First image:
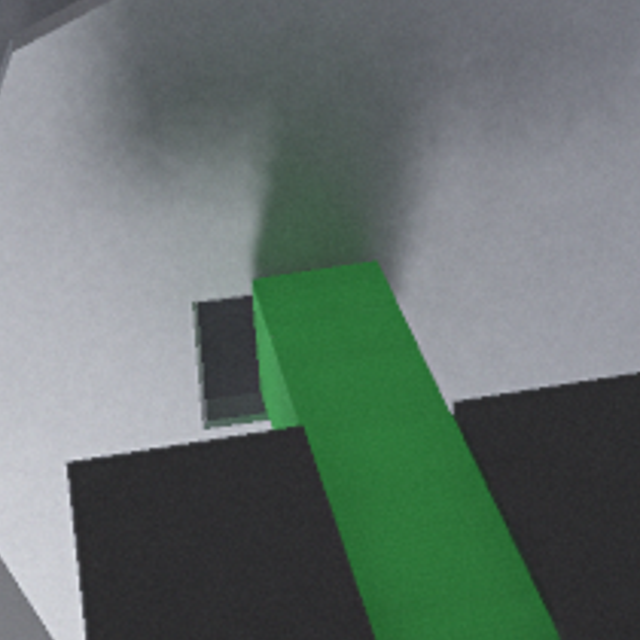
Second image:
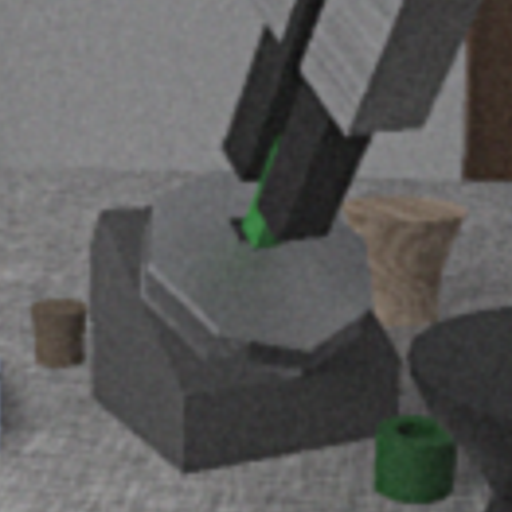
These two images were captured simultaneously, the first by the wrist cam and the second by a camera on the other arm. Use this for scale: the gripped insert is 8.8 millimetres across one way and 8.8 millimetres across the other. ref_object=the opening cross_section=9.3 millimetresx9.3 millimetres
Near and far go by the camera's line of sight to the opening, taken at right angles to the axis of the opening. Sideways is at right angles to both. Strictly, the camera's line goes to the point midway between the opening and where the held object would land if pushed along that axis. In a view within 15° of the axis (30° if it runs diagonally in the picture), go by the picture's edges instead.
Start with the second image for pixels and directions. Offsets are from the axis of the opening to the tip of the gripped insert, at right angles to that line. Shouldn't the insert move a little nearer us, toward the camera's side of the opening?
No
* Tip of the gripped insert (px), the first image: (317, 324)
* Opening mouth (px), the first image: (268, 356)
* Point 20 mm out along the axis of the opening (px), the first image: (333, 555)
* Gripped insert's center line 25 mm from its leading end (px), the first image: (416, 578)
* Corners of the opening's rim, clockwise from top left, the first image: (197, 305), (330, 287), (337, 406), (207, 424)
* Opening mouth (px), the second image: (249, 229)
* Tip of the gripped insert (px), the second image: (261, 237)
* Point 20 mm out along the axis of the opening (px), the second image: (270, 177)
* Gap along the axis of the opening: 0.01 cm
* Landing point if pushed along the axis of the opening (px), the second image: (261, 237)
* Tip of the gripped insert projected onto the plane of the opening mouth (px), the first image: (317, 323)

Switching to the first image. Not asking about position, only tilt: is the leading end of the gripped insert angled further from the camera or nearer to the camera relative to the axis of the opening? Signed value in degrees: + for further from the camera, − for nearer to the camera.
0

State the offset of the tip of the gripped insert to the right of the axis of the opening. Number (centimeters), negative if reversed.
0.40

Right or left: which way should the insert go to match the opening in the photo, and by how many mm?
Left, 4.0 mm

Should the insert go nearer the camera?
No

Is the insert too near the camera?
Yes
